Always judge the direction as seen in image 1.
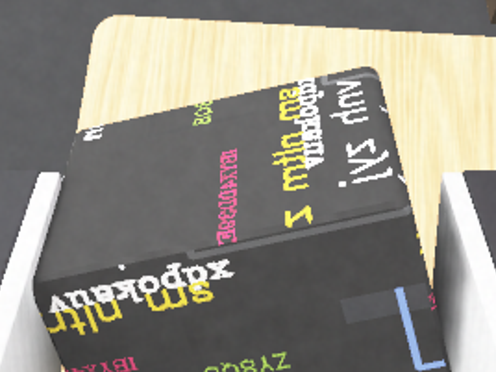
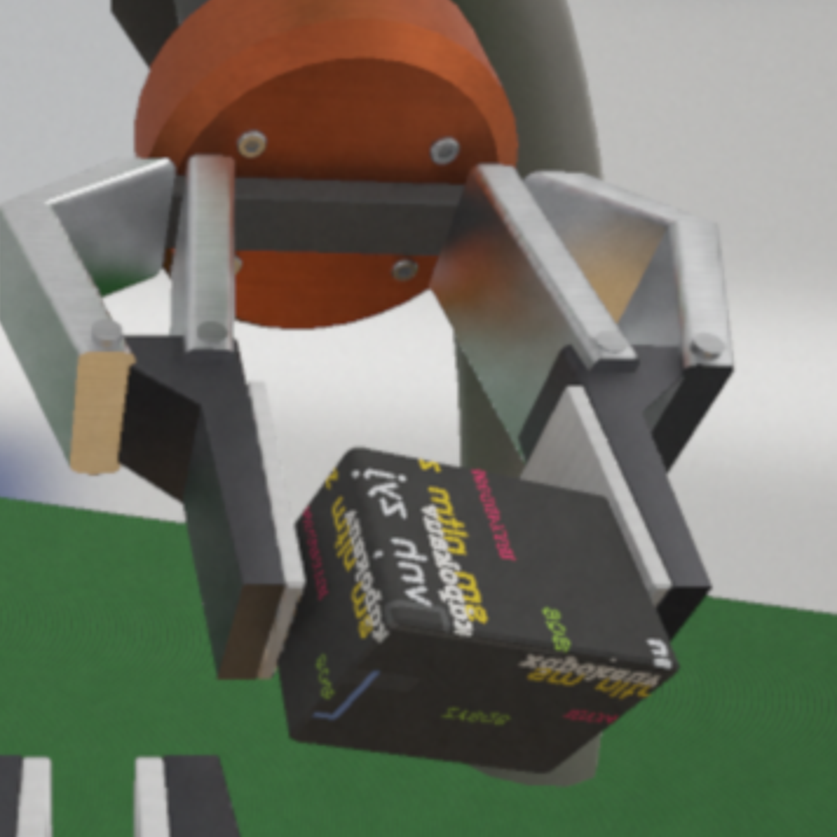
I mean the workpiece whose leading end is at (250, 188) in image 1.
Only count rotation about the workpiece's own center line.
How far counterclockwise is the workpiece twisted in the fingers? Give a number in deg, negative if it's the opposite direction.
14
